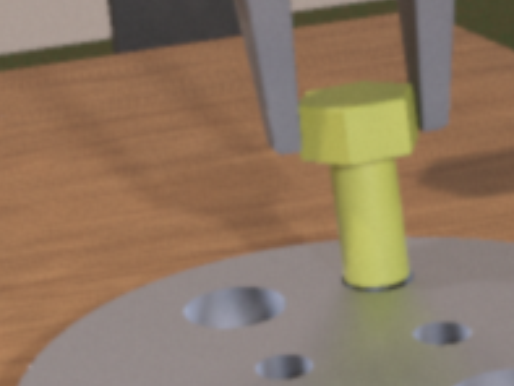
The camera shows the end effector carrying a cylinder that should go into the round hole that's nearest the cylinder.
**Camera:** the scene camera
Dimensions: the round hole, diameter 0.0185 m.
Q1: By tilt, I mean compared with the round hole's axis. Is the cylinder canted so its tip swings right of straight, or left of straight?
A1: Right
